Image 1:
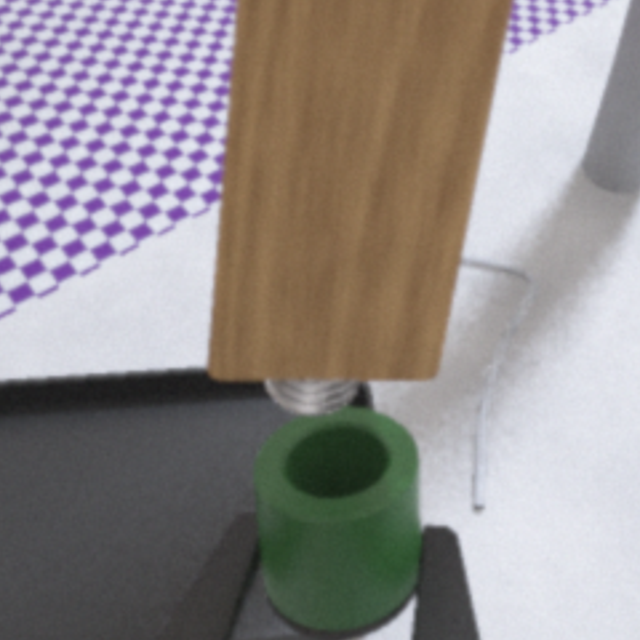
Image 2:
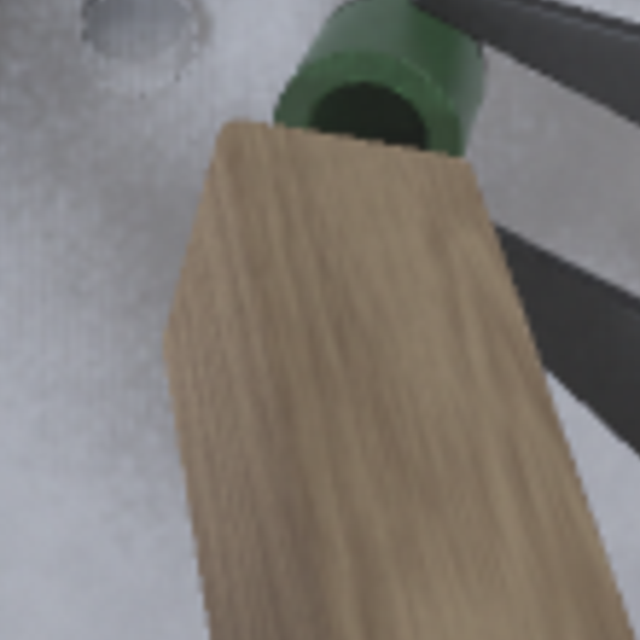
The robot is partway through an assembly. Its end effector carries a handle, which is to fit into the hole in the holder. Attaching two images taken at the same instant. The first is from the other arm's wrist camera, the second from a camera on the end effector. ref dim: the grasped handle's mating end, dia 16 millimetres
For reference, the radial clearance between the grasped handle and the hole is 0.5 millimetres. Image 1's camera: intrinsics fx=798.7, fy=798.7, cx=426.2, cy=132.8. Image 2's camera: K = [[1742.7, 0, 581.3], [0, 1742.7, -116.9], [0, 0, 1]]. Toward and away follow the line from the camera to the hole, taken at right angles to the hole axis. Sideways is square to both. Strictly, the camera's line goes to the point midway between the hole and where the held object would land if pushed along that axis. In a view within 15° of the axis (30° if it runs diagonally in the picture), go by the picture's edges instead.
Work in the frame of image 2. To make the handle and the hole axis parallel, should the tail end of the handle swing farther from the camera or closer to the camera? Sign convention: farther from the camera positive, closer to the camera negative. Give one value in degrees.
11

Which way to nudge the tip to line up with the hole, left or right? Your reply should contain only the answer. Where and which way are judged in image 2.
right

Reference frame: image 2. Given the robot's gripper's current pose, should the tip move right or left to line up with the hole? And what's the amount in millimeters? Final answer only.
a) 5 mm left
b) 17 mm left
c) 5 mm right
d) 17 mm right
c

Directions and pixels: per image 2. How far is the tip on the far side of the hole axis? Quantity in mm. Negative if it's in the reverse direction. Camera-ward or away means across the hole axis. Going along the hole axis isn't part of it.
4

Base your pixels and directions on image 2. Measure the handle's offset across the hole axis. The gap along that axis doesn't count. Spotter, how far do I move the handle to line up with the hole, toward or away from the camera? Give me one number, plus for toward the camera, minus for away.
+4 mm
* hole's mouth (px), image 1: (336, 457)
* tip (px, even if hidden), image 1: (312, 377)
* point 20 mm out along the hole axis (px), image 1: (330, 351)
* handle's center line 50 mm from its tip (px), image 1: (346, 133)
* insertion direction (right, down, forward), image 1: [0.01, 0.95, 0.31]
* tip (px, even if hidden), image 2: (302, 187)
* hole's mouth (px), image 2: (366, 140)
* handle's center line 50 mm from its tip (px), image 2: (352, 387)
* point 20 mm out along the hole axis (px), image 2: (334, 210)
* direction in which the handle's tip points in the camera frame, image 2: [-0.26, -0.26, 0.93]
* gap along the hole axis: 12 mm
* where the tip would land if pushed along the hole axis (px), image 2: (322, 147)
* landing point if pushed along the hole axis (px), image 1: (316, 437)
